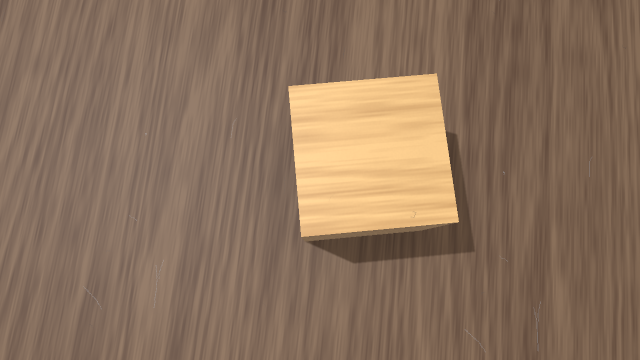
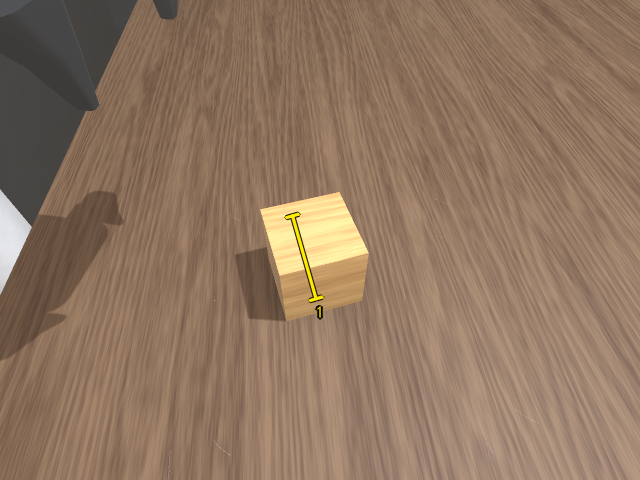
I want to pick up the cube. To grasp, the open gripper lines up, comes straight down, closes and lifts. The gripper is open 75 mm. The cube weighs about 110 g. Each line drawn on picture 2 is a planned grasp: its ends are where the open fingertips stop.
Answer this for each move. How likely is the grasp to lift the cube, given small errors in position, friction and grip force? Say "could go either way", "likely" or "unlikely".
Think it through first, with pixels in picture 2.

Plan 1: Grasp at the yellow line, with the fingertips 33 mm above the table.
Open fingertips: (292, 215) and (316, 298)
Way in: clear.
The fingers overlap it by 24 mm from their tips.
Width at the pads: 57 mm
Once gripped, the pads press on it head-on.
Weight: about 110 g
Center of mass: (312, 256), 7 mm horizontally from the middle of where it's gripped
The pads can hold that.
Answer: likely
